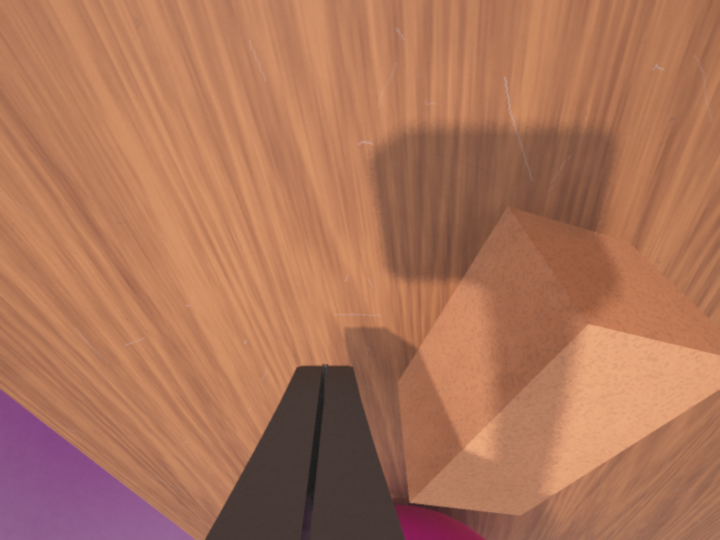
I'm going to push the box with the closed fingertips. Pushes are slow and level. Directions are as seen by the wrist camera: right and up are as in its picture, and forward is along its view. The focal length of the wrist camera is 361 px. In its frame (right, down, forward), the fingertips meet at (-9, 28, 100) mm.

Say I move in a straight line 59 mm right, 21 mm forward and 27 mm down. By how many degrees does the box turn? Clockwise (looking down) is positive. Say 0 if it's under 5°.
-35

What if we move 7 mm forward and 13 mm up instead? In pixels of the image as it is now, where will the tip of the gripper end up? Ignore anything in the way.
(328, 322)
